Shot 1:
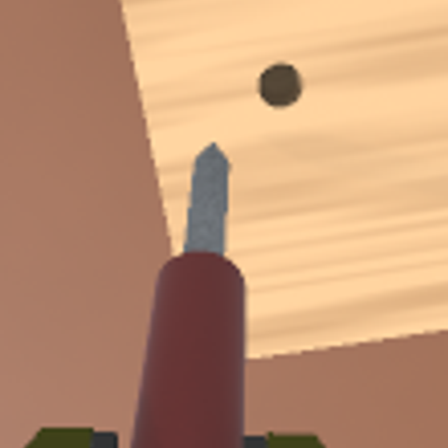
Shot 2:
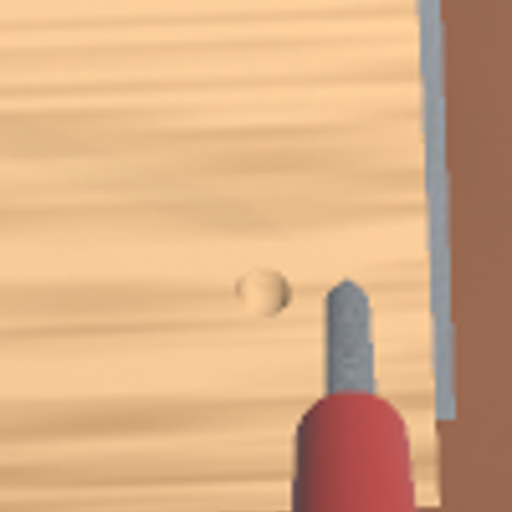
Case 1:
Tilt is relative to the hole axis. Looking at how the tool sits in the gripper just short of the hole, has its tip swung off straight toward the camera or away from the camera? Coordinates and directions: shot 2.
Its tip has swung 4° away from the camera.
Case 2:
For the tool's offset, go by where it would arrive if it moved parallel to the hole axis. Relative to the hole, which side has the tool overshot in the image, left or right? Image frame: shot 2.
Right
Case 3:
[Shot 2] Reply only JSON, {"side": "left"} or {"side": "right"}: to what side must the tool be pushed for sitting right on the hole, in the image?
{"side": "left"}
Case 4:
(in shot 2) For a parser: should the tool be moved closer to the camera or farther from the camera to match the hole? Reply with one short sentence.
It should be moved farther from the camera.
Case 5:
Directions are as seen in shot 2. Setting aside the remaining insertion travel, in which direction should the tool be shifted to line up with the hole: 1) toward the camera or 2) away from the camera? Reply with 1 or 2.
2
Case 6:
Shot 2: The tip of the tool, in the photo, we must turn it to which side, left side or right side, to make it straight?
right
